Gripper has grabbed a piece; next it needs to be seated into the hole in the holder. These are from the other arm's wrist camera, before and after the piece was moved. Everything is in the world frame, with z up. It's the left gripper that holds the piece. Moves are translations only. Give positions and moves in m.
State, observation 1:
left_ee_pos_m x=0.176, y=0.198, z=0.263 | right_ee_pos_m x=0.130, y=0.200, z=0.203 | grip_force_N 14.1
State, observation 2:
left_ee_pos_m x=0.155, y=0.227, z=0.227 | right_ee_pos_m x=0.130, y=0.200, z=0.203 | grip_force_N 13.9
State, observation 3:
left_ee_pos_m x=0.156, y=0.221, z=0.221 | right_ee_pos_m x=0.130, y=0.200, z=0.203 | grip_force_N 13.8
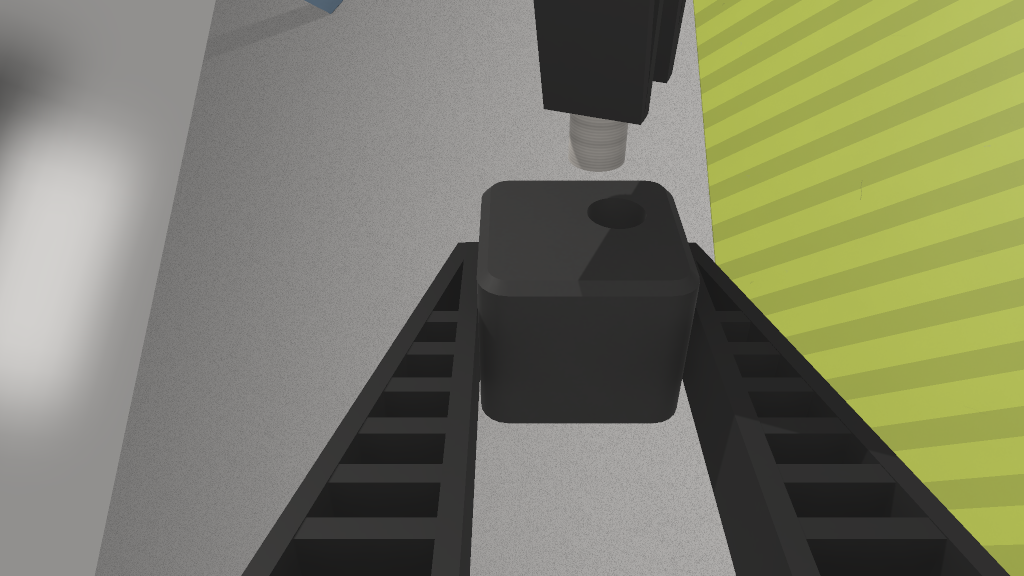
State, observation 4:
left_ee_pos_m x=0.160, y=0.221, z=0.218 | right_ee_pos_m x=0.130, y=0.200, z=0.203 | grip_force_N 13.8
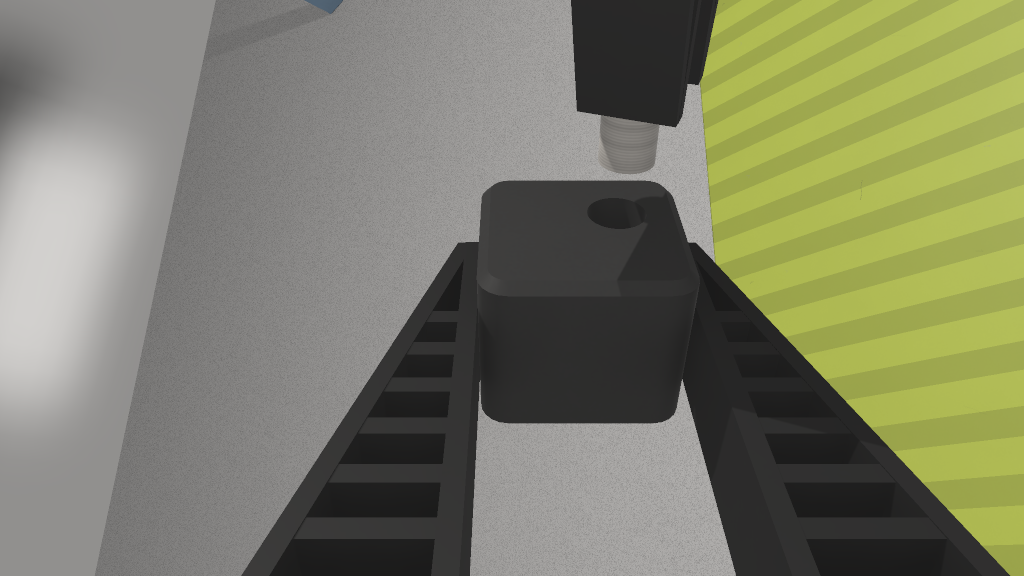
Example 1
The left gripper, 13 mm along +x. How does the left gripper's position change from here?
x=0.013, y=0.000, z=0.000
